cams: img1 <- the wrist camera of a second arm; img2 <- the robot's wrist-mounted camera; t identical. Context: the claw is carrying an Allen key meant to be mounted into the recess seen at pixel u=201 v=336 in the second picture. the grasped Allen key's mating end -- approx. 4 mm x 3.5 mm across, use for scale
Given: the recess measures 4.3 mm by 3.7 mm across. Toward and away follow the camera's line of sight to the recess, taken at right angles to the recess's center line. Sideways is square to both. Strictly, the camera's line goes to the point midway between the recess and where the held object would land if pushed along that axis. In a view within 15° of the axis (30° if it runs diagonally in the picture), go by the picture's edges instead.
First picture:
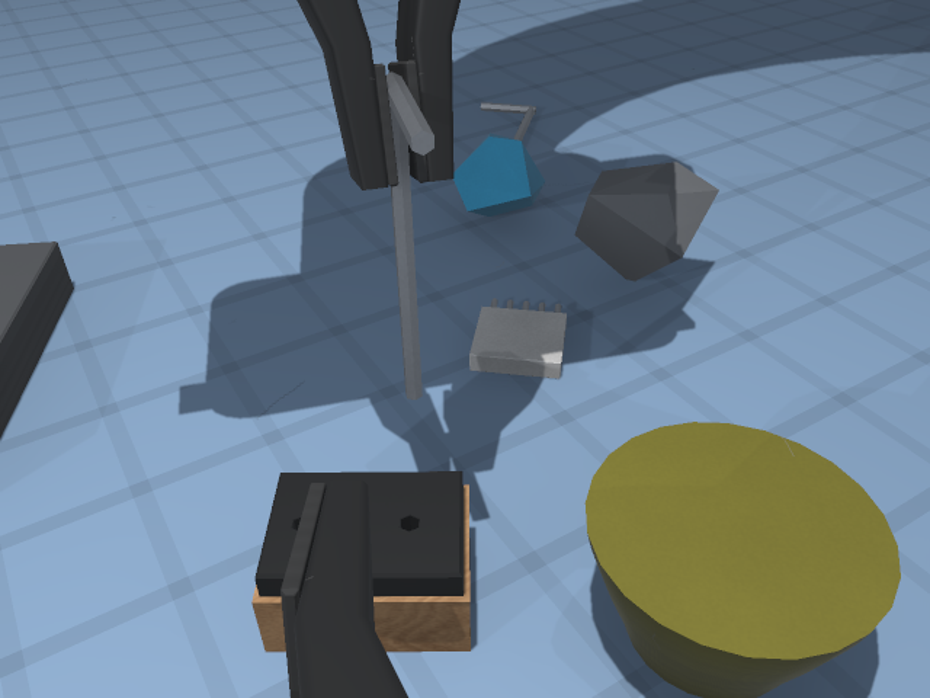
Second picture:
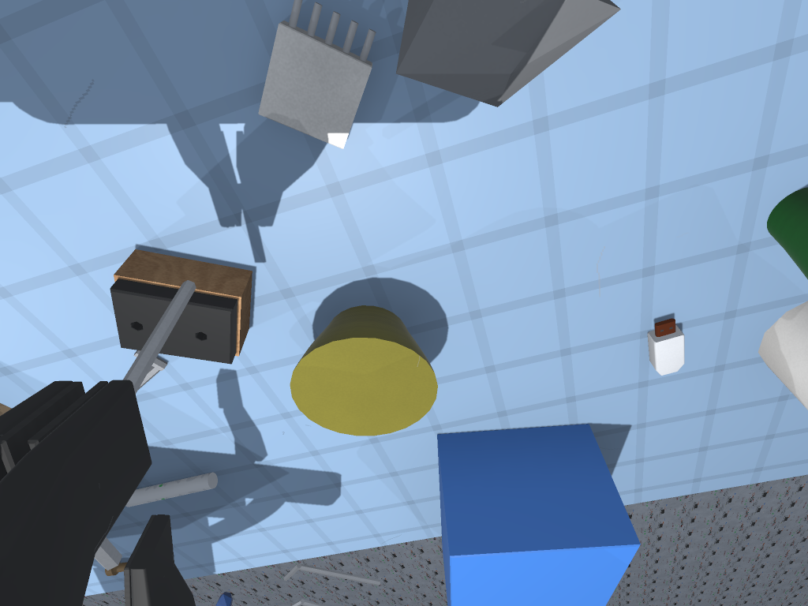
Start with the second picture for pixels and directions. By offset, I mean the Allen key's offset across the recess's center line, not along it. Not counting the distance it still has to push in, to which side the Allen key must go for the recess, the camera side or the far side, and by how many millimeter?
To the far side, 27.8 mm.
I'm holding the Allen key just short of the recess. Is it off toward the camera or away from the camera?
It's off toward the camera.
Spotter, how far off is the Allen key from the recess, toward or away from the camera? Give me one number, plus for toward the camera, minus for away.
+27.8 mm
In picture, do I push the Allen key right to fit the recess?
Yes
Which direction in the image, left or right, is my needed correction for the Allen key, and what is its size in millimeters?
Right, 10.6 mm
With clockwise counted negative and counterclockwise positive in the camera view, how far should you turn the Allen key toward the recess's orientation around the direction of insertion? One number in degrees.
-14°
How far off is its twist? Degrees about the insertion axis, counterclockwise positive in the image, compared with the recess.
+14
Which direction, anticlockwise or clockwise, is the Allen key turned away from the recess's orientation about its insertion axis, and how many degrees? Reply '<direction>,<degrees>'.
anticlockwise,14
